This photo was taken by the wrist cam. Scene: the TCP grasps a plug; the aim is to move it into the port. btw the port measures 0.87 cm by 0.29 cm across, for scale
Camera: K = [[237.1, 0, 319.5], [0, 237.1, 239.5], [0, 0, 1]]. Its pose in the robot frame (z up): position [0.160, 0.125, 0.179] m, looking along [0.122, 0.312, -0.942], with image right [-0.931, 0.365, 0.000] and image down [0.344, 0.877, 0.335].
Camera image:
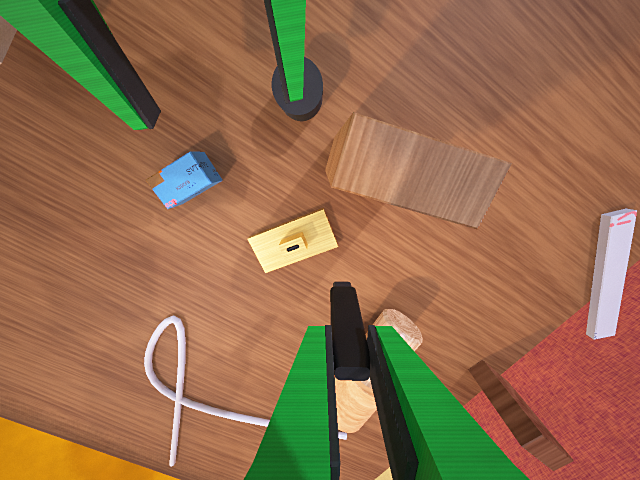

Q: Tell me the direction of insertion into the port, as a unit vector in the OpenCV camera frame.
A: [0.00, -0.33, 0.94]
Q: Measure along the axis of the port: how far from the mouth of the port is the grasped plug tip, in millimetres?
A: 43.3 mm
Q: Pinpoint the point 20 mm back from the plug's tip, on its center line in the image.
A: (345, 310)
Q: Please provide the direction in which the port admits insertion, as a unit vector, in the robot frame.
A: [0.00, 0.00, -1.00]
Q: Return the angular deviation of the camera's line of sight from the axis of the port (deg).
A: 22.5
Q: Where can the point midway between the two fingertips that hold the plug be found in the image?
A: (348, 341)
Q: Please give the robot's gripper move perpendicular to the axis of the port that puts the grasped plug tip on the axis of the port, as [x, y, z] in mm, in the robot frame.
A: [25.2, -10.4, 0.0]
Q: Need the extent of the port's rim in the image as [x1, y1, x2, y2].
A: [286, 244, 299, 251]
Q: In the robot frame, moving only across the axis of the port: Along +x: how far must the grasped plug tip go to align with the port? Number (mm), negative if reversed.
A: 25.2
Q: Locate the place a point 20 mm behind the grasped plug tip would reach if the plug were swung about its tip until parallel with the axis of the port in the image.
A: (346, 310)
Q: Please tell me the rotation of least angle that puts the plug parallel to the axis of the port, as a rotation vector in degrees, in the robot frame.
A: [-1, -1, 0]
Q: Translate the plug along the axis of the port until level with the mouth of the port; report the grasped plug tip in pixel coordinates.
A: (335, 248)
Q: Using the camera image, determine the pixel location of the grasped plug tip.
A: (341, 283)
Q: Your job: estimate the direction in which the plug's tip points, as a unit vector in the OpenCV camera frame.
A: [0.03, -0.32, 0.95]
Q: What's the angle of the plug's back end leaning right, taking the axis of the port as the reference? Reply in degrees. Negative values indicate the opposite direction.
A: -1.8
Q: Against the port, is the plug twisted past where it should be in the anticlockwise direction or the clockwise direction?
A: clockwise
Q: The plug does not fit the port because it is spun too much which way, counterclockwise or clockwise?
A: clockwise
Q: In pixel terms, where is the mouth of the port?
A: (292, 248)
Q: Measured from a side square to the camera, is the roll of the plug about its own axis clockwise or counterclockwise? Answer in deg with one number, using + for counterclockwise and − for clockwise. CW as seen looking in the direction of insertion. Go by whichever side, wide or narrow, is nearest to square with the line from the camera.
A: -7.6
